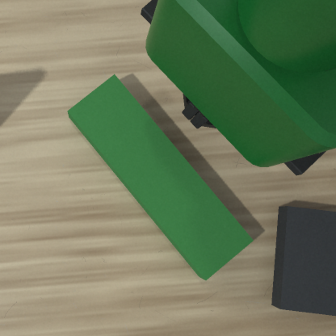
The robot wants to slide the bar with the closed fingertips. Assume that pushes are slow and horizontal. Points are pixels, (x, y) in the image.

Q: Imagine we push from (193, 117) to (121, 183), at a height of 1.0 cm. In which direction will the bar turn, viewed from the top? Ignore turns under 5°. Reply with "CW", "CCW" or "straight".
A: CCW
